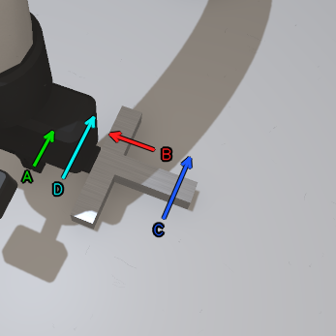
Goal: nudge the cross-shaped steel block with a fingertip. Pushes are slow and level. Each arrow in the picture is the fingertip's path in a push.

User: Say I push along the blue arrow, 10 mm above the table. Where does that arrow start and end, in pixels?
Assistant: From (163, 217) to (189, 158)

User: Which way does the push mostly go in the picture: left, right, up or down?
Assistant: up

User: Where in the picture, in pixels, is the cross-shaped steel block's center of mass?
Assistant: (108, 164)

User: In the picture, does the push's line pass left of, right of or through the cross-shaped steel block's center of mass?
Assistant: Right of it

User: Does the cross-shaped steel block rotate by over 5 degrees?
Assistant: Yes.
